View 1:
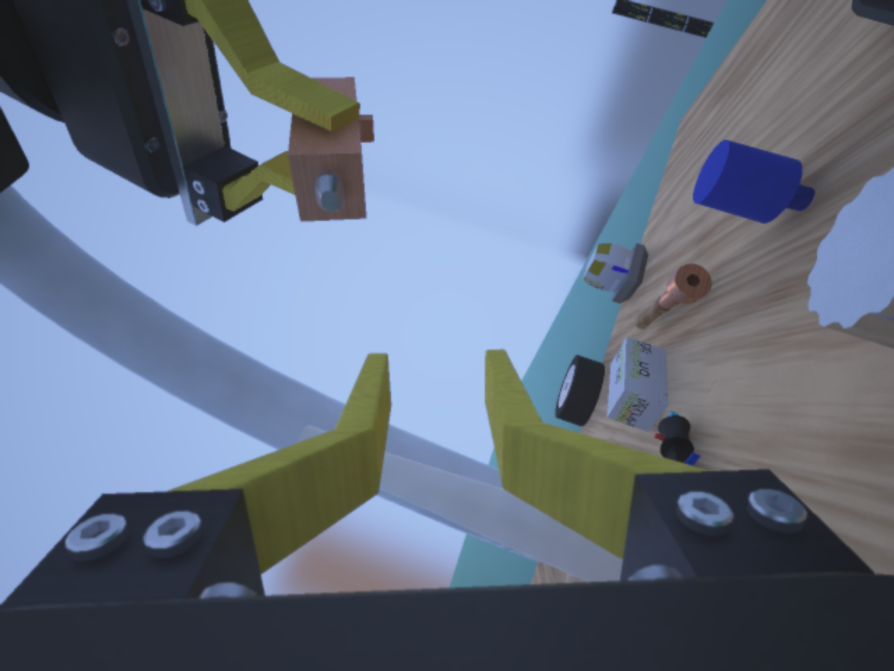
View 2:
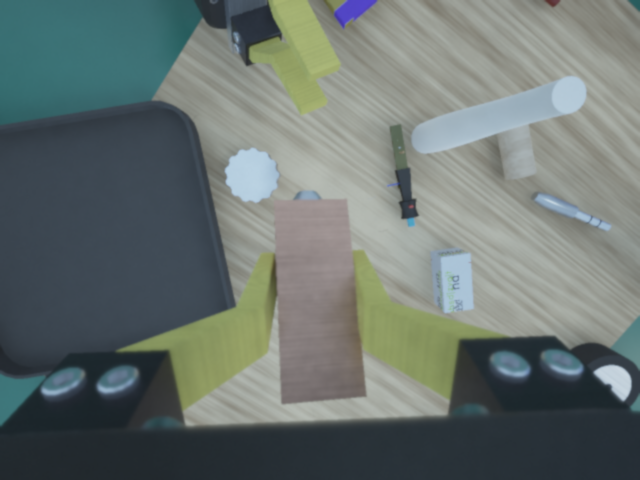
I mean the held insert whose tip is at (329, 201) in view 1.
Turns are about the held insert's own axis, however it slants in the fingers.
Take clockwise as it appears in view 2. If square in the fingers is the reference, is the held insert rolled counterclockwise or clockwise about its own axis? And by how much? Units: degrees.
6 degrees clockwise
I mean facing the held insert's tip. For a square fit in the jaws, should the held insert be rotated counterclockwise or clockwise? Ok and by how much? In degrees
6 degrees clockwise
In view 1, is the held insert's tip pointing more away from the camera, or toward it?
toward
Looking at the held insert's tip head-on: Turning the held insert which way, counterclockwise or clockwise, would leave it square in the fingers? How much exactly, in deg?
6 degrees clockwise
